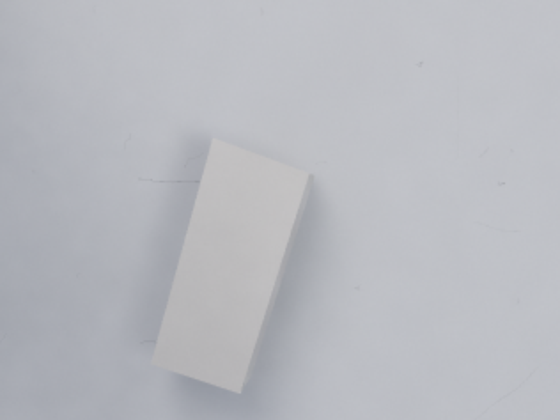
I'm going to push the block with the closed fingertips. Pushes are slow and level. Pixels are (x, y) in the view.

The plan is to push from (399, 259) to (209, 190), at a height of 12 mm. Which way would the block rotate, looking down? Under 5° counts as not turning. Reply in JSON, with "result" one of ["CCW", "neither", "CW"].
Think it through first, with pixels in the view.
In the view, it goes mostly left.
The center of mass is at (233, 268).
The push's line passes above the center of mass.
Pushing left, above the center of mass, turns it counterclockwise.
Answer: {"result": "CCW"}
